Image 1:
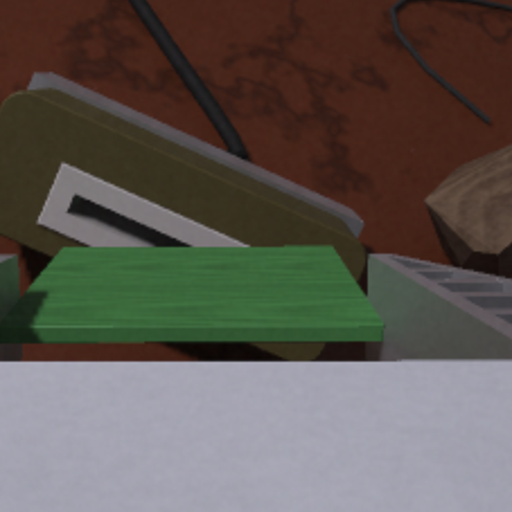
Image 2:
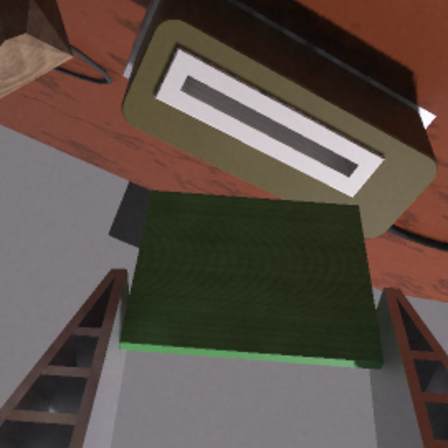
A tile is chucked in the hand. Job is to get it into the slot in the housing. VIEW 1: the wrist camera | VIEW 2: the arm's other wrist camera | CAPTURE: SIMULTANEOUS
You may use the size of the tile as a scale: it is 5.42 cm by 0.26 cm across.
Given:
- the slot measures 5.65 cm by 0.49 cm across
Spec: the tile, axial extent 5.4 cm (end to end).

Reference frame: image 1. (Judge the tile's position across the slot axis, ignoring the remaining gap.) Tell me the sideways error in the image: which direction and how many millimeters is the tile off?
Right, 4.6 mm

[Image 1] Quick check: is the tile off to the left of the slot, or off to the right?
It's off to the right.

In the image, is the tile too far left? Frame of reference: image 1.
No

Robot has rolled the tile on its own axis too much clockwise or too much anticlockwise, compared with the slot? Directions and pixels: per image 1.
anticlockwise

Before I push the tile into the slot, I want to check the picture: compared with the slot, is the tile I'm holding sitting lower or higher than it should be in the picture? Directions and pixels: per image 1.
higher

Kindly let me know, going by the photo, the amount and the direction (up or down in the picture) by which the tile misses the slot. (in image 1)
Up, 5.9 mm
